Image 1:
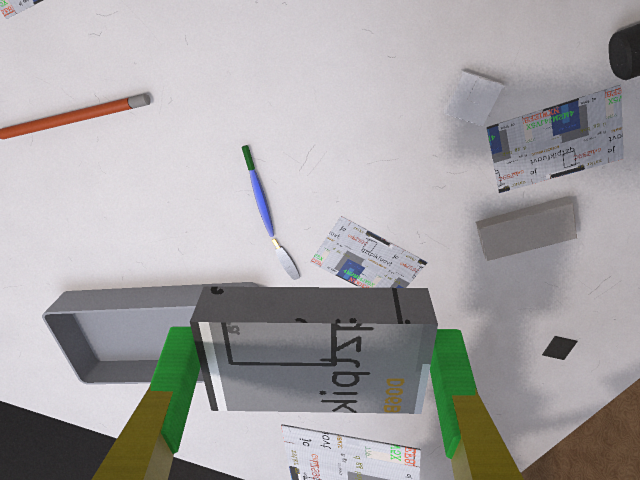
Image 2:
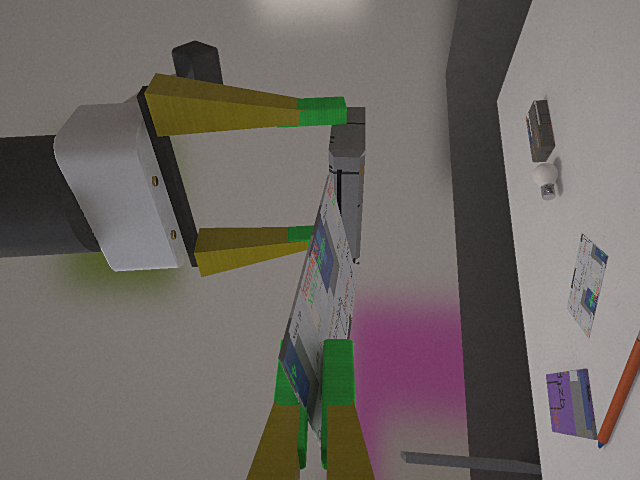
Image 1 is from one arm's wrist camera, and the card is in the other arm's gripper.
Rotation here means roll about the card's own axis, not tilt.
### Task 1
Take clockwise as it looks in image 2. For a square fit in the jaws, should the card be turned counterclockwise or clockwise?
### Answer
Clockwise

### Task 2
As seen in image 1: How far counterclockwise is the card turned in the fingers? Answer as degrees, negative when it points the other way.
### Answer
-13

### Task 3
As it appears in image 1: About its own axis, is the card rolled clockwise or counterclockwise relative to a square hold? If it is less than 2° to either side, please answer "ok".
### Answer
Clockwise

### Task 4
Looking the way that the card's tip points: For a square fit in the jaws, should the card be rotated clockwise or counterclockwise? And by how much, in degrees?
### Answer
Clockwise, 13°

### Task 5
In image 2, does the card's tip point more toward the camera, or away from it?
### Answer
Away
